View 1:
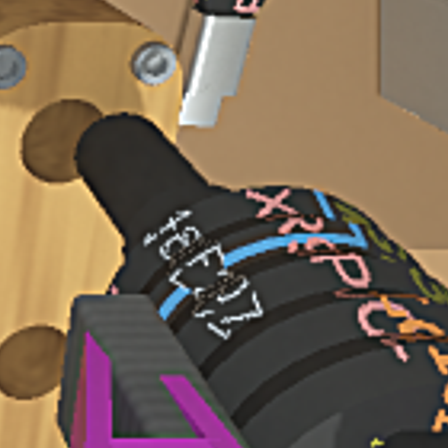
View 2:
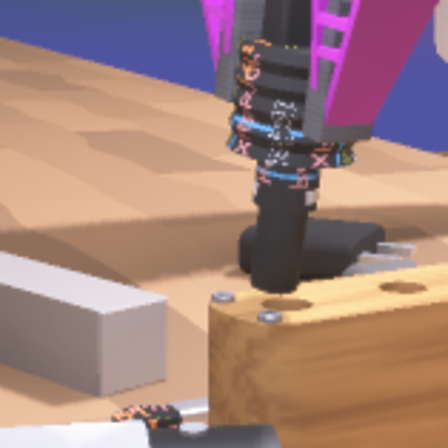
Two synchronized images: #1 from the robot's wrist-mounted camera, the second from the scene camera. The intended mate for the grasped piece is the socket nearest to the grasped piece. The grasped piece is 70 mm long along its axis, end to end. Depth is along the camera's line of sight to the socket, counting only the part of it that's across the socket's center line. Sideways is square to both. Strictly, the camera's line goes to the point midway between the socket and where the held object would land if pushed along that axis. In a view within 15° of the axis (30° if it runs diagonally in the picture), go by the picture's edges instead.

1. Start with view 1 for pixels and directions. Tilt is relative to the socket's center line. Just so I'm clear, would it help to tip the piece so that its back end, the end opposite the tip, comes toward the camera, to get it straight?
No
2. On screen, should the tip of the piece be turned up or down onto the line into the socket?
down
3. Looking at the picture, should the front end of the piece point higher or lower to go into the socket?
lower
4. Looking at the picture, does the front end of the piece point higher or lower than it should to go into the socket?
higher
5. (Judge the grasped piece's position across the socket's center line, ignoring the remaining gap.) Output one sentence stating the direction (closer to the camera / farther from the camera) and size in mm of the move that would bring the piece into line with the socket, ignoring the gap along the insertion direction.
Move it 4.3 mm closer to the camera.
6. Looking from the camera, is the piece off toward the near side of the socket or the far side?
Far side
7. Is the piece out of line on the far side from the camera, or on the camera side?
On the far side from the camera, 4.3 mm.
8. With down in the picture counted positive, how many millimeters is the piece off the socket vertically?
-3.8 mm
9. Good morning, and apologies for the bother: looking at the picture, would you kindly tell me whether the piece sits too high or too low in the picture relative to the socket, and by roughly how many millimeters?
Too high, by 3.8 mm
